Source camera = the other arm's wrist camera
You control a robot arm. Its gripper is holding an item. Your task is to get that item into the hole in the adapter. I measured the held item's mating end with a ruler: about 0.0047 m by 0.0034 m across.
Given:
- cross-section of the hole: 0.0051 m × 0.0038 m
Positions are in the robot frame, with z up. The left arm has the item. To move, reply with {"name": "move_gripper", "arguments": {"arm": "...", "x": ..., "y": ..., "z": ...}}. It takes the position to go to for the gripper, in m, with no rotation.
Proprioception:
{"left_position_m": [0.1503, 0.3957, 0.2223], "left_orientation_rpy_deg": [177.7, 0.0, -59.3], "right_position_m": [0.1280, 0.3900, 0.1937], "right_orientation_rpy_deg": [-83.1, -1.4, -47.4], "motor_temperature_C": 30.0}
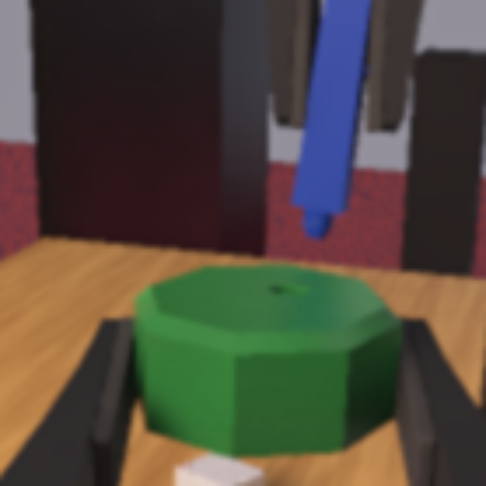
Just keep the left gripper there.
{"name": "move_gripper", "arguments": {"arm": "left", "x": 0.1503, "y": 0.3957, "z": 0.2223}}

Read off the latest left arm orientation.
[177.7, 0.0, -59.3]
